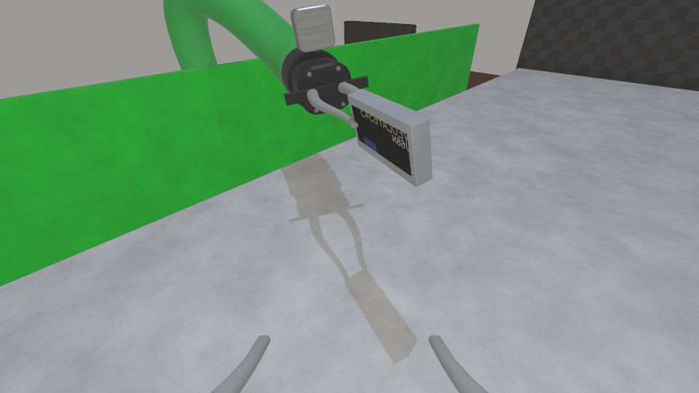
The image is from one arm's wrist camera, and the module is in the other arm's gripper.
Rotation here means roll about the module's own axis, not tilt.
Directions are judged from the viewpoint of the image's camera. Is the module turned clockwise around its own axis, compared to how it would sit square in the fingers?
No
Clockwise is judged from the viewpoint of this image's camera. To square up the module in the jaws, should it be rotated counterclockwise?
No
